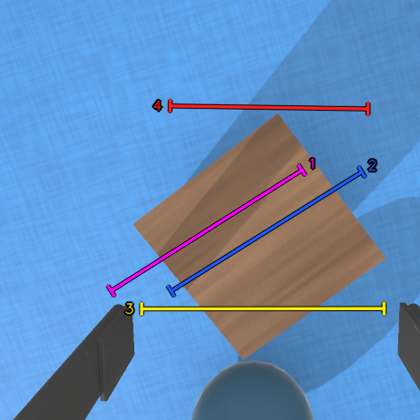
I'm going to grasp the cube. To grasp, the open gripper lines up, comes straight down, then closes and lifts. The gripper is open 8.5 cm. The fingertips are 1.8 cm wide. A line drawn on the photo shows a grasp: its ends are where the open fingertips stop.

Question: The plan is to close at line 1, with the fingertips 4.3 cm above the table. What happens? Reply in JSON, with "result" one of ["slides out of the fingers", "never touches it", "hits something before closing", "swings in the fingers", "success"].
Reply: {"result": "hits something before closing"}
